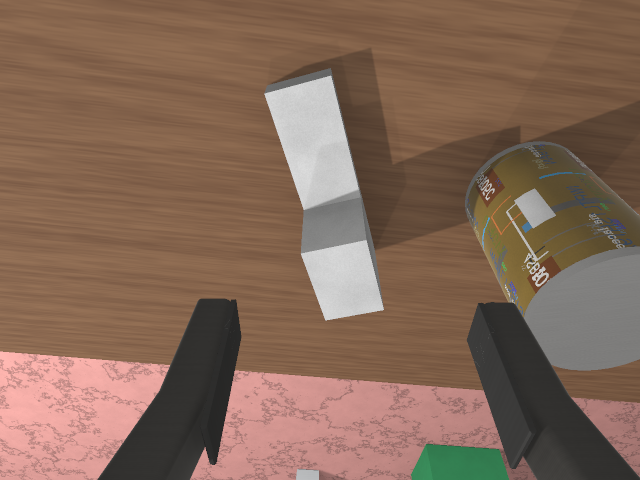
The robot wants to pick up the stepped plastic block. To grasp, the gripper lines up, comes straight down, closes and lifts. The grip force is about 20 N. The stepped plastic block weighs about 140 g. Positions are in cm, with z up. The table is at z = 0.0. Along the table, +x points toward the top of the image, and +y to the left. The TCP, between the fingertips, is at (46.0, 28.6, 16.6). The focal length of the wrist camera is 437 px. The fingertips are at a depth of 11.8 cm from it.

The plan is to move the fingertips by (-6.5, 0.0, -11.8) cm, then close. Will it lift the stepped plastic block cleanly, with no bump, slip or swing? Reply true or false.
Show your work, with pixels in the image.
Open fingertips: (284, 245) and (393, 247)
Their height above the table: 4.7 cm
Way in: clear.
The fingers overlap it by 1.2 cm from their tips.
Width at the pads: 4.0 cm
Once gripped, the pads press on it about 10° from head-on.
Weight: about 140 g
Center of mass: (336, 226), 0.2 cm horizontally from the middle of where it's gripped
The pads can hold that.
Answer: true
